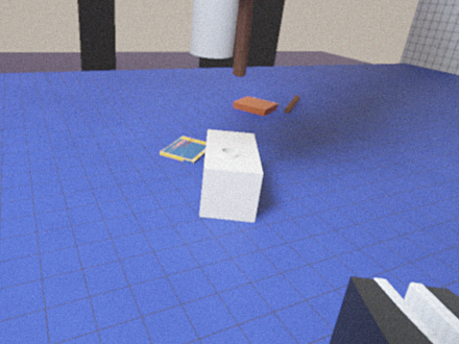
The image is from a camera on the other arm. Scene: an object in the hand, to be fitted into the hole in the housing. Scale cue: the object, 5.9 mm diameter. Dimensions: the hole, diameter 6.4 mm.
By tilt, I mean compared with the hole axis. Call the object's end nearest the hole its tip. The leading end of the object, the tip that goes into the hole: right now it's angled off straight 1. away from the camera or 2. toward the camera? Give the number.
1
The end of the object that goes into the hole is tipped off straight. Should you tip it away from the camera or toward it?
toward
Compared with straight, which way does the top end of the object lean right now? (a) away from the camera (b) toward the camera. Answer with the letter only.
b
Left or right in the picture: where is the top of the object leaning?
Left
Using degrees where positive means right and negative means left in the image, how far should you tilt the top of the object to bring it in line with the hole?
2°
